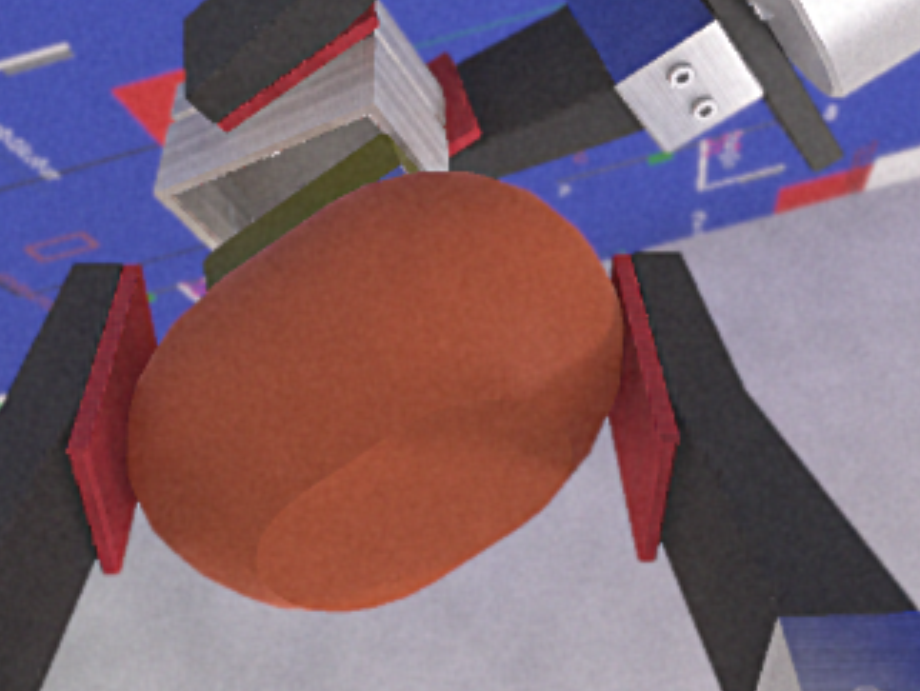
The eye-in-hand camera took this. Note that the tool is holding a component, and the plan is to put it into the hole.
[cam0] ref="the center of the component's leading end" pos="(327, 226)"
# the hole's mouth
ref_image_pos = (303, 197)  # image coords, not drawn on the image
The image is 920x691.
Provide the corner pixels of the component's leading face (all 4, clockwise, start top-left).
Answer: (206, 254), (381, 132), (442, 200), (277, 313)

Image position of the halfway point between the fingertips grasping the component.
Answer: (380, 319)

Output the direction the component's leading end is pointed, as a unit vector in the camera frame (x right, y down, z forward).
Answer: [-0.27, -0.54, 0.80]

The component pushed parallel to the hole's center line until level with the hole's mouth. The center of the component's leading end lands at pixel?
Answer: (328, 202)

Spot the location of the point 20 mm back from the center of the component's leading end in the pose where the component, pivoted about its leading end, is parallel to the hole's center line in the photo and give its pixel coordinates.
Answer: (320, 353)

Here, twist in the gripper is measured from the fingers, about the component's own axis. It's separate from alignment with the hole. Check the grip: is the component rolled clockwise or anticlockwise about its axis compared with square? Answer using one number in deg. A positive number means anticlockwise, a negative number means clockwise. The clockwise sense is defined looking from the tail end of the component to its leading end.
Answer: 32

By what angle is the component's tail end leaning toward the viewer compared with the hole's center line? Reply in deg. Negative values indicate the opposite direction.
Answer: 9

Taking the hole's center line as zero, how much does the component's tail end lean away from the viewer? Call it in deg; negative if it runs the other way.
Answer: -9

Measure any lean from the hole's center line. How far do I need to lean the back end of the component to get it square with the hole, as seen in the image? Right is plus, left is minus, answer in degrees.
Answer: -14°

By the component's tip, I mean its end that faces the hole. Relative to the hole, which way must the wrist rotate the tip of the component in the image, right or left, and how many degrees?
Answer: Right, 14 degrees

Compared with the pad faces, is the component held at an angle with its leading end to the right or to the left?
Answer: Left

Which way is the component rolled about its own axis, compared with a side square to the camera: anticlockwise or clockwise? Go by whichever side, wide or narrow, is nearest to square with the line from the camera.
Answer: Anticlockwise

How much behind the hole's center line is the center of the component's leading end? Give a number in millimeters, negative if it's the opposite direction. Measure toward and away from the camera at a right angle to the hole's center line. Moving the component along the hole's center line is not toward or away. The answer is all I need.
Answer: 0.7
